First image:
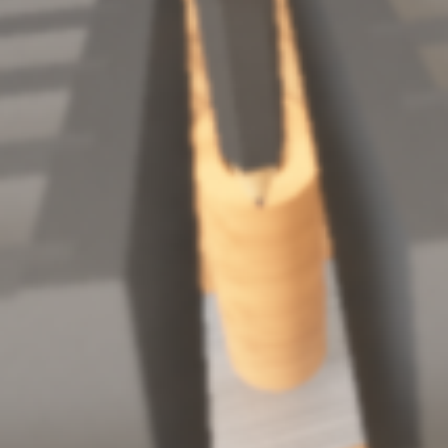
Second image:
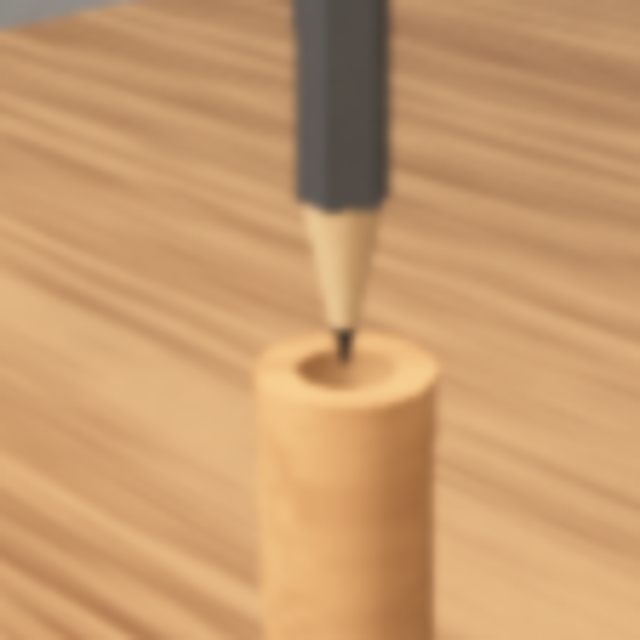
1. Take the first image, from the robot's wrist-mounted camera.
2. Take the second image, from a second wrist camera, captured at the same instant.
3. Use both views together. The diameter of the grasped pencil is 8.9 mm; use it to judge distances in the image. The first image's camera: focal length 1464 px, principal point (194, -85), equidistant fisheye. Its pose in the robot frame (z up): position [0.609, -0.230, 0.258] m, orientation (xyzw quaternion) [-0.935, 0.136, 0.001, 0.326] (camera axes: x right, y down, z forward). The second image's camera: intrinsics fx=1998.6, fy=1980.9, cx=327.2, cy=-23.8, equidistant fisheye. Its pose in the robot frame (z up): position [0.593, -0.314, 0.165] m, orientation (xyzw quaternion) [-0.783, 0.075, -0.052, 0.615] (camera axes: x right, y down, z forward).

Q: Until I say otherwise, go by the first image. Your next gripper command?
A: Shift the grasped pencil 11.8 mm away from the viewer. Then push it straight in.
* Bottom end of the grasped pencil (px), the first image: (260, 205)
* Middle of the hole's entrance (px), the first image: (255, 149)
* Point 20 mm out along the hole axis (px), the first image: (246, 74)
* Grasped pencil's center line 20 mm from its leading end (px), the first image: (251, 130)
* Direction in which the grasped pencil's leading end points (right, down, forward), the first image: [0.09, 0.61, 0.79]
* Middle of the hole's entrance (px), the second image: (345, 368)
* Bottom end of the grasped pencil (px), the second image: (344, 363)
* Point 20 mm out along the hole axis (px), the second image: (344, 184)
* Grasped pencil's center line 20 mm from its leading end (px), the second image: (343, 164)
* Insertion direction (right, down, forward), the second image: [0.01, 0.97, 0.24]
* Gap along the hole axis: 6.1 mm
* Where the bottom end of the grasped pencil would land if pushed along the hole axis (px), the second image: (345, 420)
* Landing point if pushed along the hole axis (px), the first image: (262, 225)
